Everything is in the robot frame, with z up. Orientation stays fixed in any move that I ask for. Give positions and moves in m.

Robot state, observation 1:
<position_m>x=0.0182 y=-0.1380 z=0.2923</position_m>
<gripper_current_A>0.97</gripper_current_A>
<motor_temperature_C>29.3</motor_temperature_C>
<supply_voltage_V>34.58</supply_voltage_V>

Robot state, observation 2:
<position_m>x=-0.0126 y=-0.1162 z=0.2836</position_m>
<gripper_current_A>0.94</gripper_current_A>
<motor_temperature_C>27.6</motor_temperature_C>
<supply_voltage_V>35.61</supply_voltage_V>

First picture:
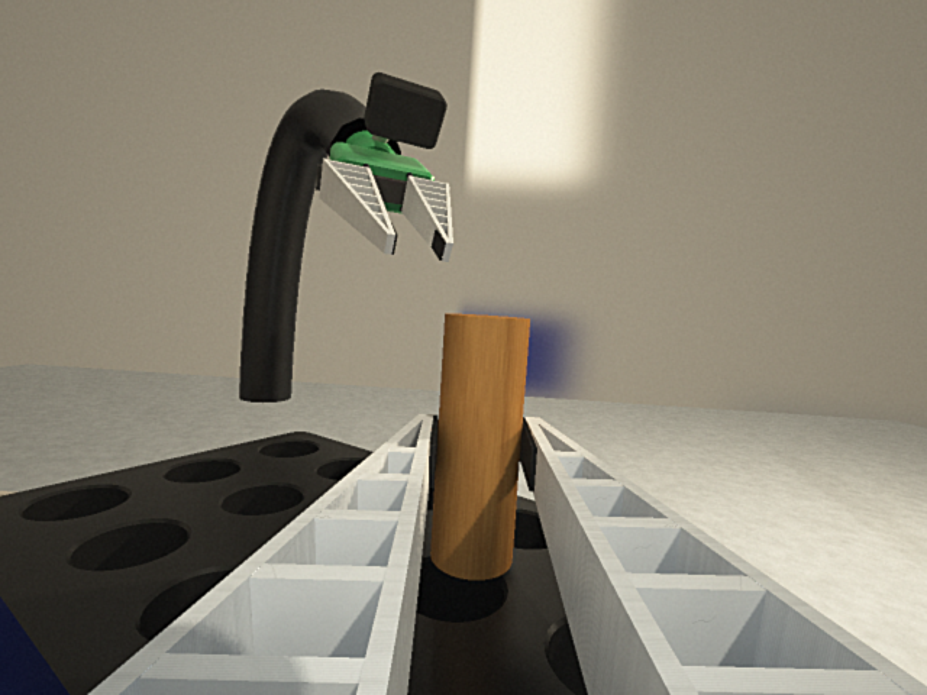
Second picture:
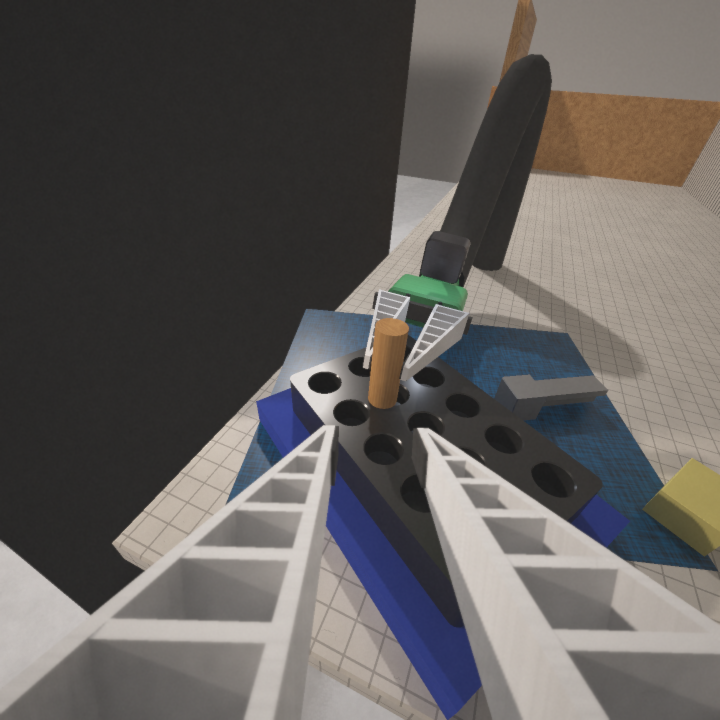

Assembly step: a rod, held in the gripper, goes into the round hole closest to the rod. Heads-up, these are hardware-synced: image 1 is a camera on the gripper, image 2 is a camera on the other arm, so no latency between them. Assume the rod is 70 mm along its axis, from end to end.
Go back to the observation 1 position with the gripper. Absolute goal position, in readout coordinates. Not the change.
x=0.0182 y=-0.1380 z=0.2923
